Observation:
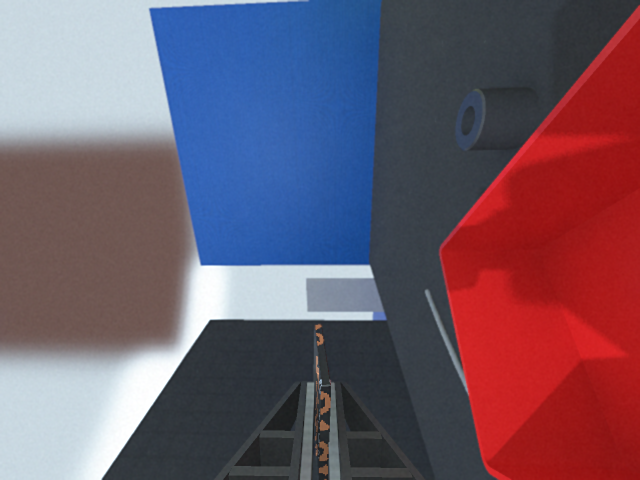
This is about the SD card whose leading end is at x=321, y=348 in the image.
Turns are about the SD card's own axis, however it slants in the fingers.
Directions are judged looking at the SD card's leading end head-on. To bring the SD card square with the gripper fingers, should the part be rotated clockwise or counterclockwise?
clockwise
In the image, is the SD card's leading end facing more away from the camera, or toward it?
toward
